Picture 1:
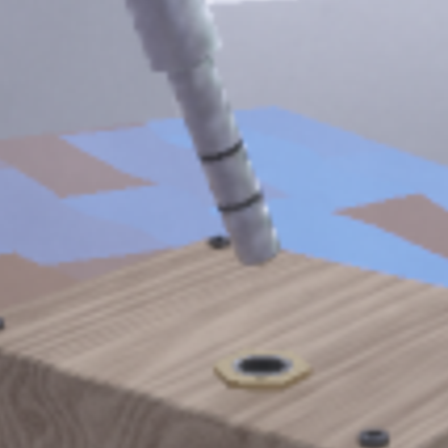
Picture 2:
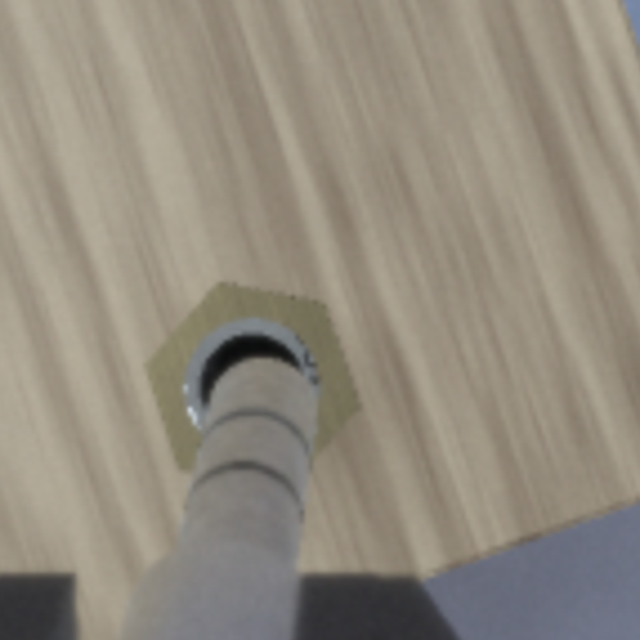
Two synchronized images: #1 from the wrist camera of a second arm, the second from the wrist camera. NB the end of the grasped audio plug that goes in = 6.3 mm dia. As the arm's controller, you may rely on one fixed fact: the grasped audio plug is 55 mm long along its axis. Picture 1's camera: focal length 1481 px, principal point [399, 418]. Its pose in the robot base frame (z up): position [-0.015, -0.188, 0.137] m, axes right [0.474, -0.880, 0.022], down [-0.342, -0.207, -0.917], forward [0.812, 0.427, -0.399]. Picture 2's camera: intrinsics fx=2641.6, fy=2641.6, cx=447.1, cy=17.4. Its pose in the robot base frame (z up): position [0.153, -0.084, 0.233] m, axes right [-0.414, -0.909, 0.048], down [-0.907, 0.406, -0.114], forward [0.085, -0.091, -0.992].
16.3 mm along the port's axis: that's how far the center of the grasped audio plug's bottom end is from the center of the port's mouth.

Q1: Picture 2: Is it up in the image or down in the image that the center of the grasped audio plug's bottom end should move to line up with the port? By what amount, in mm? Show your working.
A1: Tip at [264, 402], port at [252, 386]
Gap along the axis ≈ 16.3 mm
Pushed straight in, it lands at [269, 395]
Its miss has a component of 9.1 px down in the image
Scale that way ≈ 15.42 px/mm
Offset = 9.1 / 15.42 = 0.6 mm
Answer: 0.6 mm up
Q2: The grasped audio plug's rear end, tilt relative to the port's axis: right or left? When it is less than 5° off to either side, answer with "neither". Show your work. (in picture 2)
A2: Tip at [264, 402]
20 mm back along its center line: [238, 544]
If it were straight, that would be at [256, 414]
The difference has a component of 17.4 px left
At about 19.32 px/mm, that's 17.4 / 19.32 = 0.9 mm
Its rear end leans asin(0.9 / 20) = 3° that way, so its tip points right
Answer: neither
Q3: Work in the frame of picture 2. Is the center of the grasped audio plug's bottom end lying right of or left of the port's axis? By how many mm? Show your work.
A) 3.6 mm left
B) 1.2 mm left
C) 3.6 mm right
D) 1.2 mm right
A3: Tip at [264, 402], port at [252, 386]
Gap along the axis ≈ 16.3 mm
Pushed straight in, it lands at [269, 395]
Its miss has a component of 17.8 px right
Scale that way ≈ 15.31 px/mm
Offset = 17.8 / 15.31 = 1.2 mm
Answer: D
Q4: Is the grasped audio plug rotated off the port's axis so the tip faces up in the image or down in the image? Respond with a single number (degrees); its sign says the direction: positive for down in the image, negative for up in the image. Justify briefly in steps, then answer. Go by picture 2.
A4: Tip at [264, 402]
20 mm back along its center line: [238, 544]
If it were straight, that would be at [256, 414]
The difference has a component of 131.4 px down in the image
At about 19.53 px/mm, that's 131.4 / 19.53 = 6.7 mm
Its rear end leans asin(6.7 / 20) = 20° that way, so its tip points up in the image
Answer: -20
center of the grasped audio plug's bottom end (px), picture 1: [261, 258]
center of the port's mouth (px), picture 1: [262, 365]
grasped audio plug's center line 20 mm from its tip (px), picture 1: [212, 126]
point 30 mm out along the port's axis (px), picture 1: [258, 157]
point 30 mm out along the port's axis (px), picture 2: [238, 399]
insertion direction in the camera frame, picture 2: [-0.05, 0.11, 0.99]
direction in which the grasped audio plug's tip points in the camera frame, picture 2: [0.00, -0.23, 0.97]
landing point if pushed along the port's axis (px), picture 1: [263, 369]
